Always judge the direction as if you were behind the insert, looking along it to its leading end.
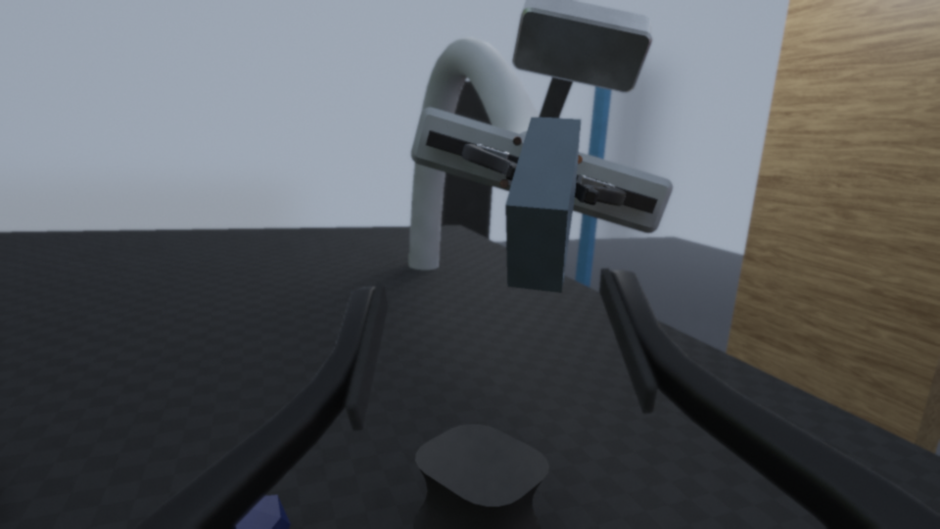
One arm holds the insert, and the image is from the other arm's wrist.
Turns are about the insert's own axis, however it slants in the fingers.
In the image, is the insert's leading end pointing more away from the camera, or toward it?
Toward
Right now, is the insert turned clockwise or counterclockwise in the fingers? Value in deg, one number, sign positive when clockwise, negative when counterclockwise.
16
